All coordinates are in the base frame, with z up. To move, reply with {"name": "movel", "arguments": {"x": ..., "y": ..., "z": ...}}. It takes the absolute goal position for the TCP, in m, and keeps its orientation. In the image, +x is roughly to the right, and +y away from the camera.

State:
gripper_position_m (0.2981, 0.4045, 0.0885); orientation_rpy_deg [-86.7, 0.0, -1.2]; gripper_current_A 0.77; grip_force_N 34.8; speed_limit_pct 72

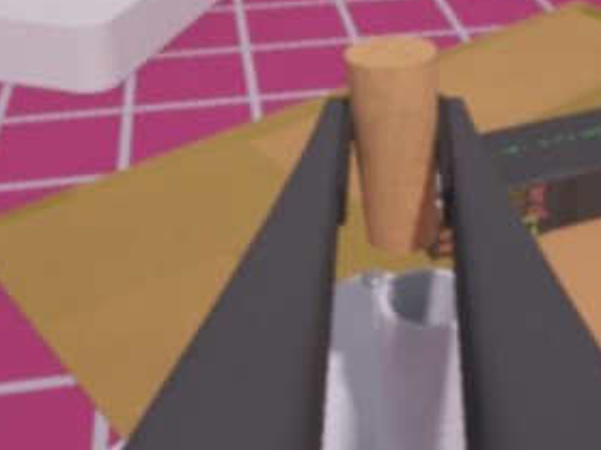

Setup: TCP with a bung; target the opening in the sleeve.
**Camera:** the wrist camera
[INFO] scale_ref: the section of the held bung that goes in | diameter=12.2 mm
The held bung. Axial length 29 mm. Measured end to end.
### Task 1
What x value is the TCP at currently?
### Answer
0.2981

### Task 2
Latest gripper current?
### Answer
0.77 A

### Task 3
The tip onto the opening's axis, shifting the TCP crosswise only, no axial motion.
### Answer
{"name": "movel", "arguments": {"x": 0.3021, "y": 0.4044, "z": 0.0885}}

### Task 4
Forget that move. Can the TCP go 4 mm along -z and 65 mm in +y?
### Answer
{"name": "movel", "arguments": {"x": 0.2981, "y": 0.4695, "z": 0.0845}}
